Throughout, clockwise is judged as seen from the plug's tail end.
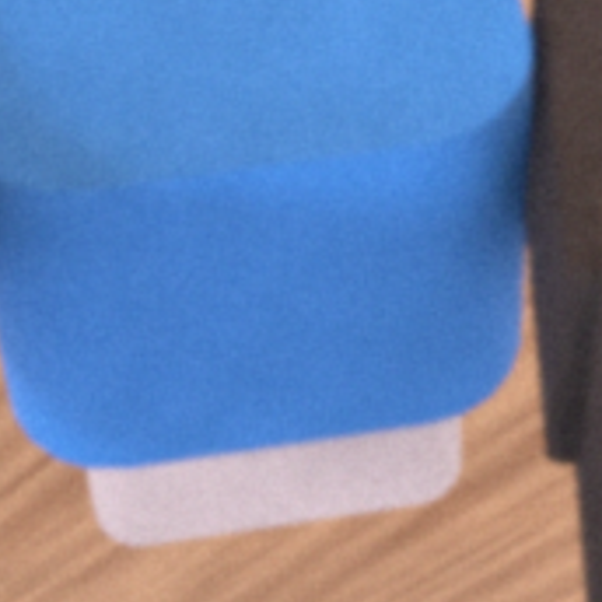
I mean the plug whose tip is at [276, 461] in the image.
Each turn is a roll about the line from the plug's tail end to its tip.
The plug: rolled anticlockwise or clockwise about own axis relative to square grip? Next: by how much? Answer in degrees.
9° anticlockwise
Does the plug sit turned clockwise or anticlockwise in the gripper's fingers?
anticlockwise
